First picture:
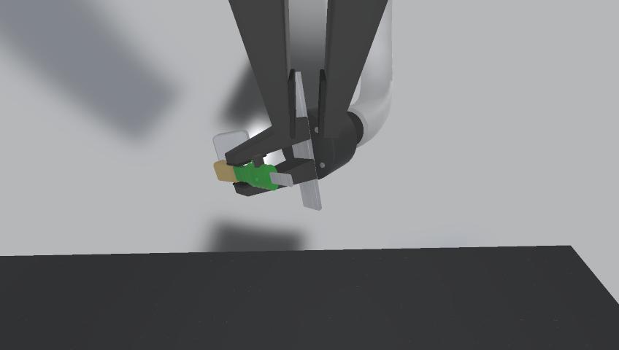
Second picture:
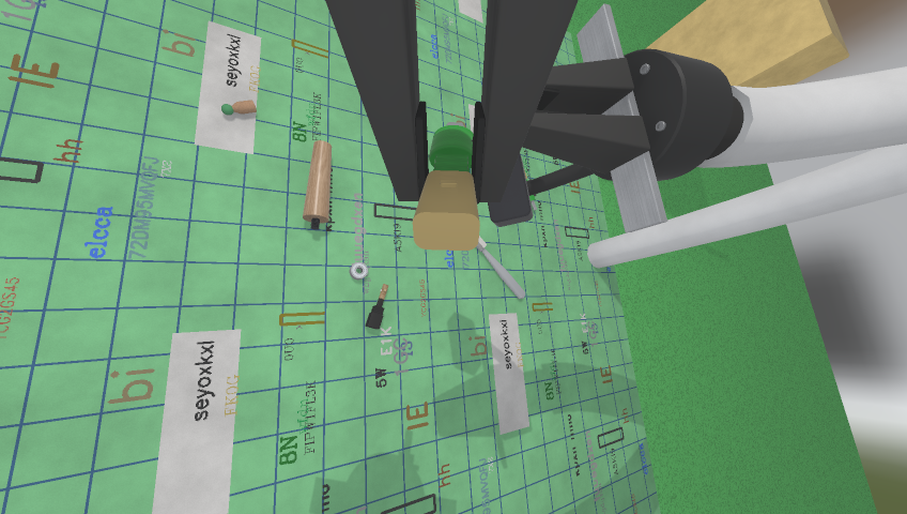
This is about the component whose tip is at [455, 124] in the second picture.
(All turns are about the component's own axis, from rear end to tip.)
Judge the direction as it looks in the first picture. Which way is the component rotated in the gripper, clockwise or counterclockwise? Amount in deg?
0 deg
